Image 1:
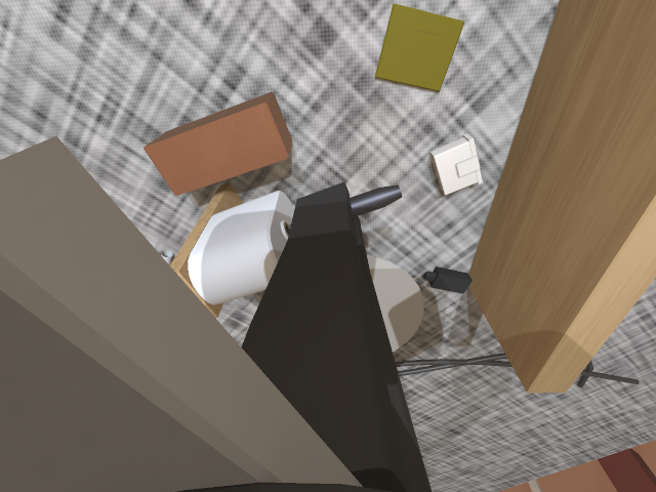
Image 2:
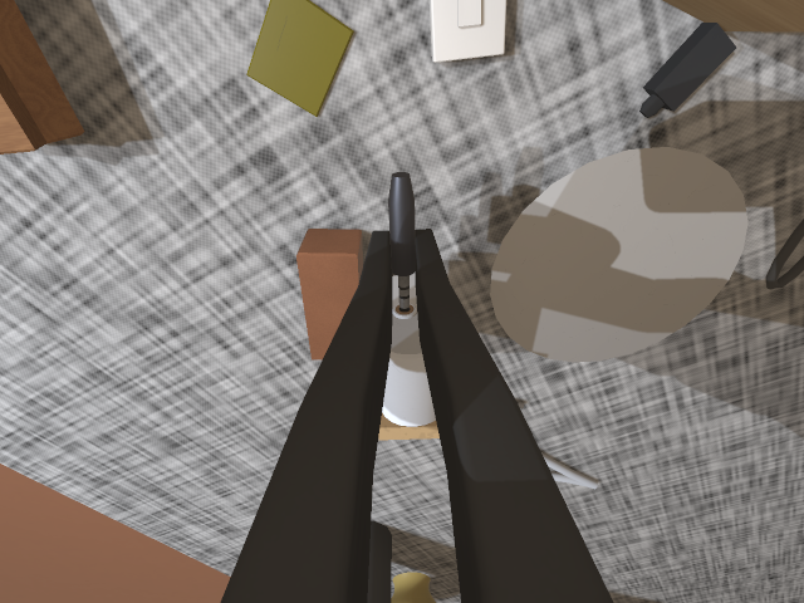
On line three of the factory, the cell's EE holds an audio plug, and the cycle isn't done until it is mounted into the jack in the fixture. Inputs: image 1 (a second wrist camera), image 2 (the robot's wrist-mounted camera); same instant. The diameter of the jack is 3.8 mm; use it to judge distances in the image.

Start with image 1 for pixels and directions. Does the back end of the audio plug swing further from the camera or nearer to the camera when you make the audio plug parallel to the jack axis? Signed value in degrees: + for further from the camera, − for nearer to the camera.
0
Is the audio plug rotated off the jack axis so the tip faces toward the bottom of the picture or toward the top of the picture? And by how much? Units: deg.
0°
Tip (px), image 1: (290, 229)
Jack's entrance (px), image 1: (287, 229)
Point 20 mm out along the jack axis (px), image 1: (336, 213)
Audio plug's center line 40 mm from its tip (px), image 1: (390, 194)
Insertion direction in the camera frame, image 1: [-0.93, 0.30, 0.20]
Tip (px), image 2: (404, 306)
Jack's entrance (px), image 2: (404, 309)
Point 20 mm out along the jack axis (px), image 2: (402, 256)
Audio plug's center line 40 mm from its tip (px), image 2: (401, 187)
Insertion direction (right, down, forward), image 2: [0.03, 0.82, 0.58]
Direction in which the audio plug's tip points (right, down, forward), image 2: [0.03, 0.82, 0.58]
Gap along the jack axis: 1 mm
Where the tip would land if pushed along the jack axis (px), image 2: (404, 309)
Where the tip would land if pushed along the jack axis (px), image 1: (287, 229)
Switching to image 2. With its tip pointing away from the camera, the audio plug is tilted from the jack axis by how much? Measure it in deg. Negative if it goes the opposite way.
0
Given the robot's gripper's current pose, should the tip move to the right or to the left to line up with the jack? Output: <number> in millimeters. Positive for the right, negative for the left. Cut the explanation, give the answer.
0
